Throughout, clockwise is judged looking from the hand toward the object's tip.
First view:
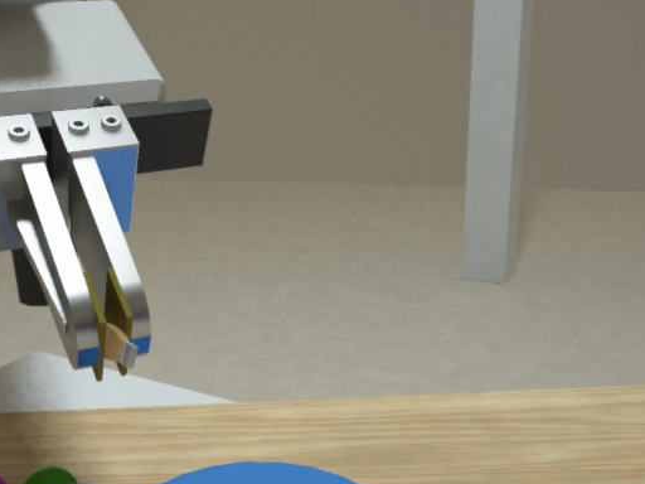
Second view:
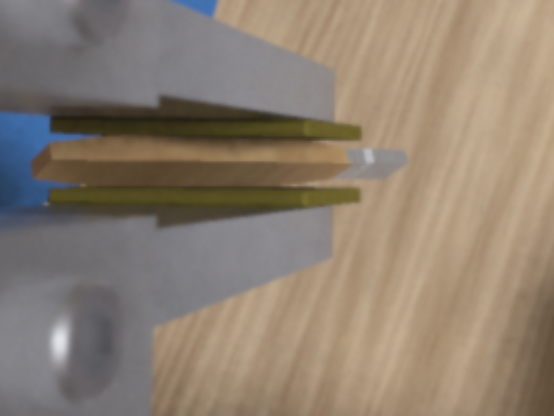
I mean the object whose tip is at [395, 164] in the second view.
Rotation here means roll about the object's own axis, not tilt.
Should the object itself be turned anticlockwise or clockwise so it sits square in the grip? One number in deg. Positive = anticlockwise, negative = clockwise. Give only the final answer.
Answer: -22
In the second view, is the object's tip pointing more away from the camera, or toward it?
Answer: away
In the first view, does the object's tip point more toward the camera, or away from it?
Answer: toward
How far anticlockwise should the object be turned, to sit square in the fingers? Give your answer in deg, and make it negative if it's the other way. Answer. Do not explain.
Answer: -22
